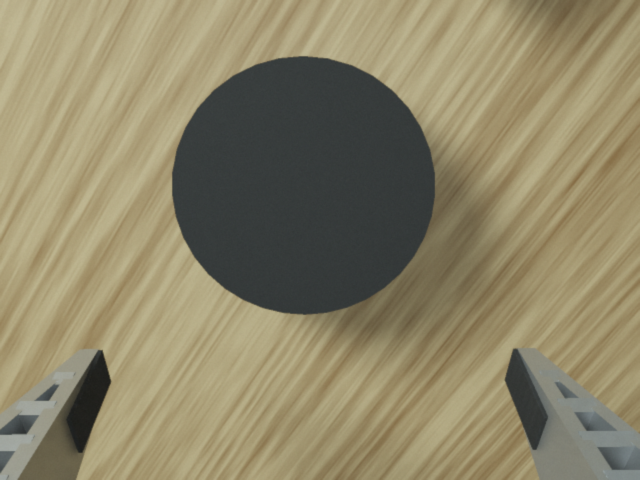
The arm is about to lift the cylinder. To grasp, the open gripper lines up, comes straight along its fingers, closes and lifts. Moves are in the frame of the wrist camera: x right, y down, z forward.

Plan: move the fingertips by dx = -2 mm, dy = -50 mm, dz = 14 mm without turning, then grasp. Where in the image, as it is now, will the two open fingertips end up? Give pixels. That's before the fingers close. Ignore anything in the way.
[121, 156] and [480, 158]

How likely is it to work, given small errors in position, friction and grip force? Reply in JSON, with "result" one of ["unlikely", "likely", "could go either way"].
{"result": "likely"}
